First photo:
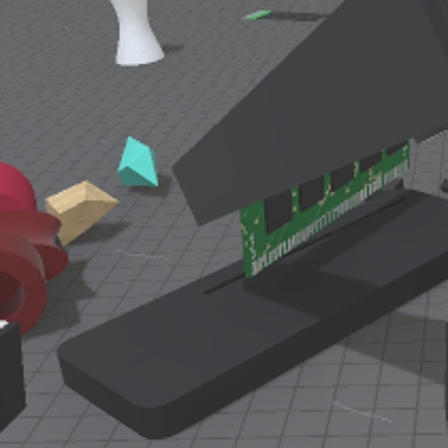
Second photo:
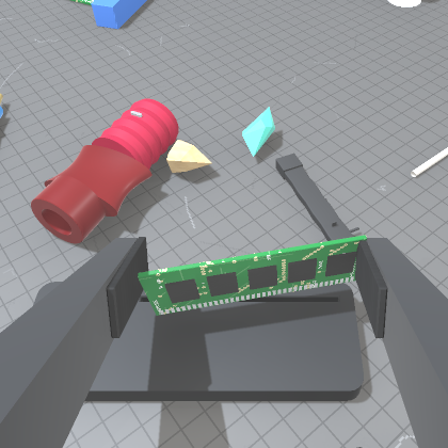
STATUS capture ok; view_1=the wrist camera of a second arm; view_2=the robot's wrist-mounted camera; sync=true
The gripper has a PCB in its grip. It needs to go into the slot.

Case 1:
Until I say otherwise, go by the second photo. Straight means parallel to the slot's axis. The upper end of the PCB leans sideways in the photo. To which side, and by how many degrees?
Left, 2°
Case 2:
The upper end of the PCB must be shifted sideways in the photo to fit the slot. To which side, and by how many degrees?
Right, 2°
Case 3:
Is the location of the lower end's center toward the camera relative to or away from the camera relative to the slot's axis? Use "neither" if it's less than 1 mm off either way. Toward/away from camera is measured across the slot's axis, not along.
toward
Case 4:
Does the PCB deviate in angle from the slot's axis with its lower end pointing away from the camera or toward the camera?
away
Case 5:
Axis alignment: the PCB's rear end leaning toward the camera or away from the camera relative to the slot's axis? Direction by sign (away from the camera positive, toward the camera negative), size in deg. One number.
-7
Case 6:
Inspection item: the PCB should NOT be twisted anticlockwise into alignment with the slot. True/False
True
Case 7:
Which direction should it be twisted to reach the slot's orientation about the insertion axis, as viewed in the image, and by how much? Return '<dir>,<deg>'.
clockwise,10
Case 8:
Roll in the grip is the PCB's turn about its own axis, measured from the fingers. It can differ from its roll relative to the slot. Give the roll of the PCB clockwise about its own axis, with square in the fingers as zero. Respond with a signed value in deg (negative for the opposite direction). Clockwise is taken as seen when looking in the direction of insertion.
-10
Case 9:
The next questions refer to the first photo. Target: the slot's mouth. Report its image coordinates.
(313, 240)
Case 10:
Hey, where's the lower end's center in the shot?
(335, 217)
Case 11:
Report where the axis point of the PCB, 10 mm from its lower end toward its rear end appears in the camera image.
(334, 186)
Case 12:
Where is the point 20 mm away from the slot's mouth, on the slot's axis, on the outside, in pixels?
(305, 175)
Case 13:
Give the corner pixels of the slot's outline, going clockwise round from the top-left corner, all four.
(205, 289), (400, 197), (405, 199), (210, 291)
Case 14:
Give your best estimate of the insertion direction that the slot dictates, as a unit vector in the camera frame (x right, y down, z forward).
[0.08, 0.91, 0.42]
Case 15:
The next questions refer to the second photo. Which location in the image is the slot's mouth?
(239, 298)
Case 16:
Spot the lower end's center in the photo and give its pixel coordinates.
(257, 296)
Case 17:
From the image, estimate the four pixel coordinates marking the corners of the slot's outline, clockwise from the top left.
(144, 296), (335, 296), (335, 300), (143, 300)
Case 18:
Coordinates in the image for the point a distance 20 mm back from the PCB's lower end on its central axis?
(255, 271)
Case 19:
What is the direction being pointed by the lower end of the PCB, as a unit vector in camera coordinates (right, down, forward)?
[0.02, 0.59, 0.80]
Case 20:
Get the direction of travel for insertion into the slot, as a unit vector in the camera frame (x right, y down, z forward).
[0.00, 0.69, 0.72]
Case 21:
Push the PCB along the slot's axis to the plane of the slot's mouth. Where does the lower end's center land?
(258, 303)
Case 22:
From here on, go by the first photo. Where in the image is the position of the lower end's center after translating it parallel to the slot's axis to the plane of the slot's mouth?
(337, 233)
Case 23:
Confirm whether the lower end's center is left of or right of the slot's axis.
right
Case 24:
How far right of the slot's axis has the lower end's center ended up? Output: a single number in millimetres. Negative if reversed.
6.9
